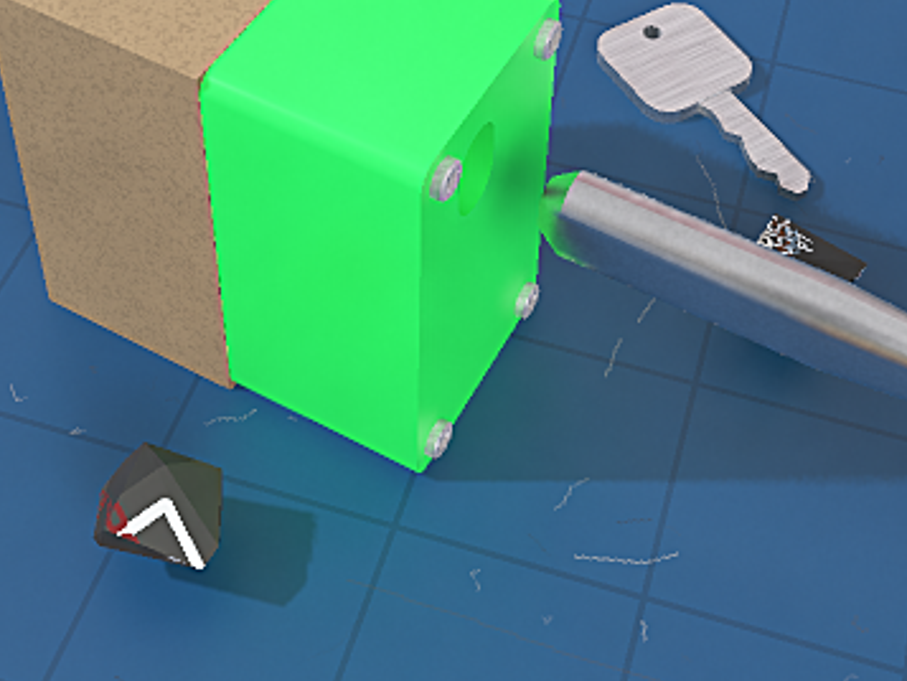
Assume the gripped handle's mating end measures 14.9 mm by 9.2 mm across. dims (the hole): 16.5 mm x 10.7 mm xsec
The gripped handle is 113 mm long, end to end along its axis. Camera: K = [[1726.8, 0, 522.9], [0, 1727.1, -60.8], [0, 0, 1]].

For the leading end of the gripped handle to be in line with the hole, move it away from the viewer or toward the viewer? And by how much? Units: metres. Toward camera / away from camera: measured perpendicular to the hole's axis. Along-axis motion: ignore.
Toward, 0.0005 m
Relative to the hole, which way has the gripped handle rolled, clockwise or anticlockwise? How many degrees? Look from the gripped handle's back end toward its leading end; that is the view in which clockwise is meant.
0.0°
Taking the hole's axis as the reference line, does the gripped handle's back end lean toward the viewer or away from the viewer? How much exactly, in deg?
Away, 0.3°
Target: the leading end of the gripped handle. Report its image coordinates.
x=546, y=202
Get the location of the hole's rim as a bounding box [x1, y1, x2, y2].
[458, 122, 494, 216]
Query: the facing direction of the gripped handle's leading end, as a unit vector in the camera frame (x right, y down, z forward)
[-0.89, -0.34, 0.31]
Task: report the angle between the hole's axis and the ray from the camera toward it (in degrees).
73.1°
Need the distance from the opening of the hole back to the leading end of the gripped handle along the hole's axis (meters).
0.0115 m
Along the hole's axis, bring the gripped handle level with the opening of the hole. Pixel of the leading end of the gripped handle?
x=476, y=172
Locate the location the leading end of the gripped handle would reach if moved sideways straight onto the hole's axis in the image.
x=546, y=199
